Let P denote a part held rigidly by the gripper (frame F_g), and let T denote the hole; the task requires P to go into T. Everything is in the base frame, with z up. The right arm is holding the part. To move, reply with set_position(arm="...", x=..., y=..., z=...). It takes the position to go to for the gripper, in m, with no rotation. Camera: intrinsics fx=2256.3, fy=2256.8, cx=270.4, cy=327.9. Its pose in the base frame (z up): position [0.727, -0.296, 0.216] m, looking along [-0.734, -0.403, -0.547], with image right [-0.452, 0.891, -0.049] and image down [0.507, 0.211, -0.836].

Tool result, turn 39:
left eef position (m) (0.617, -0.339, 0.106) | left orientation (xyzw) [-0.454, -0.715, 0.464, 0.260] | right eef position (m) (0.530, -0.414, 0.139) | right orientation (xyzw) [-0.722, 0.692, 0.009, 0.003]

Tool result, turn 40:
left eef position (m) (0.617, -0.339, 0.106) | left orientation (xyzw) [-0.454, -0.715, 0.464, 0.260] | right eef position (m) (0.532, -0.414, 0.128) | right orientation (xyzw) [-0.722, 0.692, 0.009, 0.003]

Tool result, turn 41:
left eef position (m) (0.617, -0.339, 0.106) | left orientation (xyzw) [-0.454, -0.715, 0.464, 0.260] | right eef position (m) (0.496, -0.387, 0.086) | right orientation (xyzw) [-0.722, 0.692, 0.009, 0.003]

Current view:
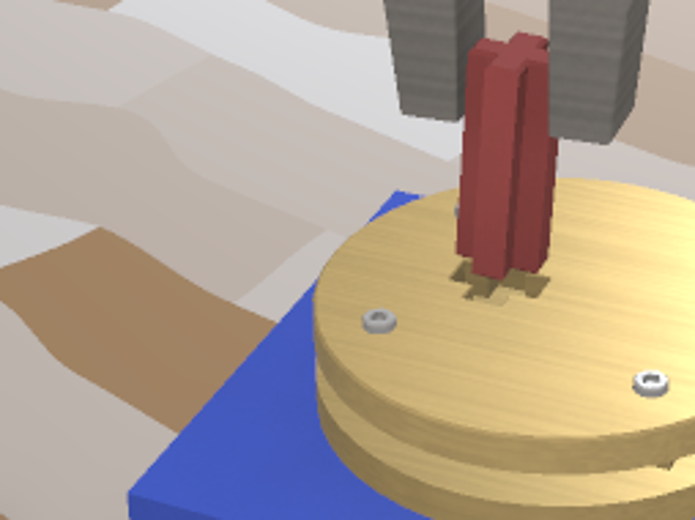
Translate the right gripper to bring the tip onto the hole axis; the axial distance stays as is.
set_position(arm="right", x=0.496, y=-0.387, z=0.086)
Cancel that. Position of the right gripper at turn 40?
(0.532, -0.414, 0.128)
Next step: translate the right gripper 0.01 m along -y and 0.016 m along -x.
set_position(arm="right", x=0.480, y=-0.397, z=0.086)
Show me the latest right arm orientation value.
[-0.722, 0.692, 0.009, 0.003]
